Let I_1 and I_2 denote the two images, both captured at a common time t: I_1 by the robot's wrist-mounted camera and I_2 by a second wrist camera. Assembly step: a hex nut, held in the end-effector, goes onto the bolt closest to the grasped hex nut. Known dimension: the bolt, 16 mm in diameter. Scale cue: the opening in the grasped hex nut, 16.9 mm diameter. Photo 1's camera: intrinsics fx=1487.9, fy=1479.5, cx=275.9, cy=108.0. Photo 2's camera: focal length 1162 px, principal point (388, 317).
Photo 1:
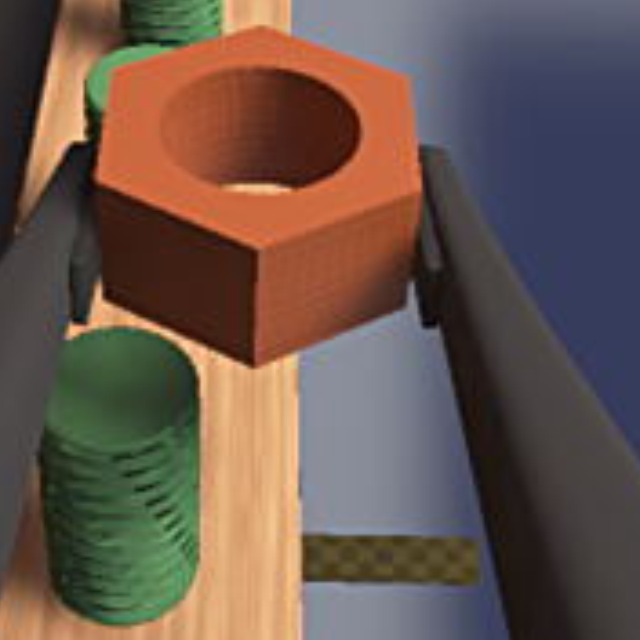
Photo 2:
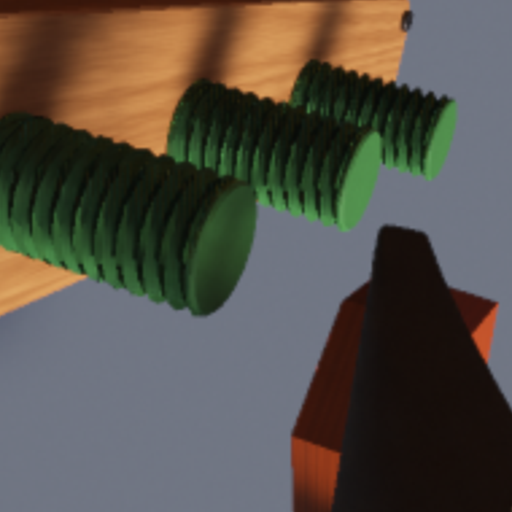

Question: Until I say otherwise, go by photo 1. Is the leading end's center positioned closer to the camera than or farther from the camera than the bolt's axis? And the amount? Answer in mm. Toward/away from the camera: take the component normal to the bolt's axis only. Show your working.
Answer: Photo 1: leading end at (255, 246), bolt at (116, 383)
Photo 2: leading end at (339, 387), bolt at (227, 250)
Let g be the gap along the axis, d the offset away from photo 1's camera, and s the offset to the right in photo 1
s ≈ 12.5 mm
In photo 1 it looks 11.1 mm out along the axis: 0.67 g + 0.75 d - 0.05 s = 11.1
In photo 2 it looks 16.4 mm out along the axis: 0.94 g + 0.32 d + 0.13 s = 16.4
Solving: g = 14.9 mm, d = 2.3 mm
=> 2.3 mm farther
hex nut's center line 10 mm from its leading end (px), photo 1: (258, 159)
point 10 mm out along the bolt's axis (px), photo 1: (113, 306)
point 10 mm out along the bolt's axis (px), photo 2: (312, 278)
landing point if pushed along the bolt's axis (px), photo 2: (219, 345)
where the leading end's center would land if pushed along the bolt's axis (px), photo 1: (251, 361)
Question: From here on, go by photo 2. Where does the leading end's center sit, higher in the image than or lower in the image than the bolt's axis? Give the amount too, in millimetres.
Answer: 10.3 mm lower
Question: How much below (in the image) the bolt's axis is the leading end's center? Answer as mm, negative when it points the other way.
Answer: 10.3
